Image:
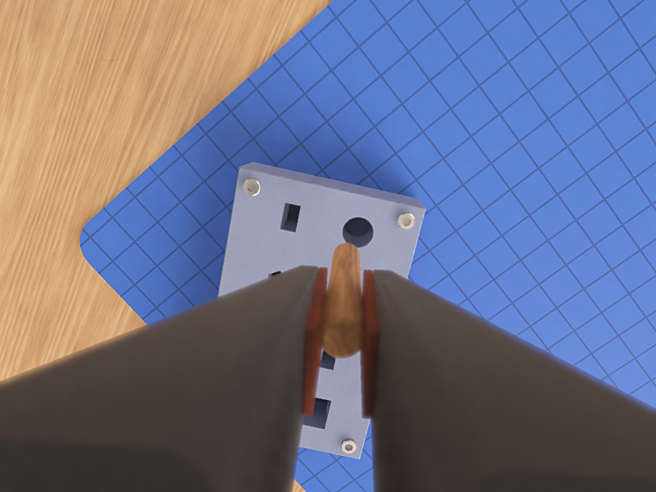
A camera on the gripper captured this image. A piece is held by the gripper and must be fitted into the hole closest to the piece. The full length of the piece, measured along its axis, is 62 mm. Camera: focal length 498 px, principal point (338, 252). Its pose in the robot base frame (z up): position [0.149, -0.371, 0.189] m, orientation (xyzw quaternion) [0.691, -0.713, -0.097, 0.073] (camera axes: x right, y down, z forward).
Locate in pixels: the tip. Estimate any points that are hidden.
(346, 255)
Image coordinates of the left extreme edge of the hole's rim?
(342, 232)
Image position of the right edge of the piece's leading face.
(357, 255)
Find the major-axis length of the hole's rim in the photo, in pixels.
31
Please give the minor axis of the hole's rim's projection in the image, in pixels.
30
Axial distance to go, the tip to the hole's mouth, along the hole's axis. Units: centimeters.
Hard to tell from nearly end-on: about 0.60 to 2.30 cm. A side view would settle it.
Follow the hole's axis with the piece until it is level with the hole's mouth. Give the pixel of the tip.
(347, 241)
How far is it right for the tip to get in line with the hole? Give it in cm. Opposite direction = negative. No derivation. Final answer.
+0.36
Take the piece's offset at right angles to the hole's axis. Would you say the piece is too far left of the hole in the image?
Yes
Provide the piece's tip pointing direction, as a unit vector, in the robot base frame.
[0.00, 0.00, -1.00]
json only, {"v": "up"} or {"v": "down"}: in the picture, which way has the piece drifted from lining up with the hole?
{"v": "down"}
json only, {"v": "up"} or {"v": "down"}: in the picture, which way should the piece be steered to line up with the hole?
{"v": "up"}
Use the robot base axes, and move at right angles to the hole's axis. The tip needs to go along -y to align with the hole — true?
Yes
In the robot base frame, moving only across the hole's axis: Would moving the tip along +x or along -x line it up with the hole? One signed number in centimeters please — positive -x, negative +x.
-0.28
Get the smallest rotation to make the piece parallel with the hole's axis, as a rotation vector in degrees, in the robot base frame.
[0, 0, 0]
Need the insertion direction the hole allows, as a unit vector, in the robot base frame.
[0.00, 0.00, -1.00]
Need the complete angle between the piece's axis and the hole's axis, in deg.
0
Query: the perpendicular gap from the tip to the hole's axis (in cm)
0.46
